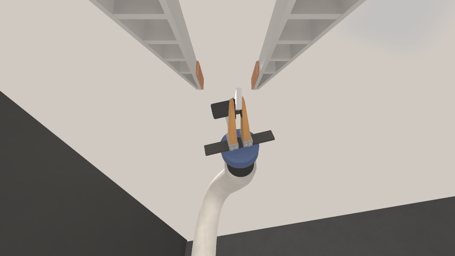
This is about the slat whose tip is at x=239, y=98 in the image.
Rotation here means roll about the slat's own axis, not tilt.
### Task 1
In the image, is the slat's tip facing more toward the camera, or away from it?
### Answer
Toward
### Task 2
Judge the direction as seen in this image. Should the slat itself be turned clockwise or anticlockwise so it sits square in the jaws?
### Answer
Anticlockwise
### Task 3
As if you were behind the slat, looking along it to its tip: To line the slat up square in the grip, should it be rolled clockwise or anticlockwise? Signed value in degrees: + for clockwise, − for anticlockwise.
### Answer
12
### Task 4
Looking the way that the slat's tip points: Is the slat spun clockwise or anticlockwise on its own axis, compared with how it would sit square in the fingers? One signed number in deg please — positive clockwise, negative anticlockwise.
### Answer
-12
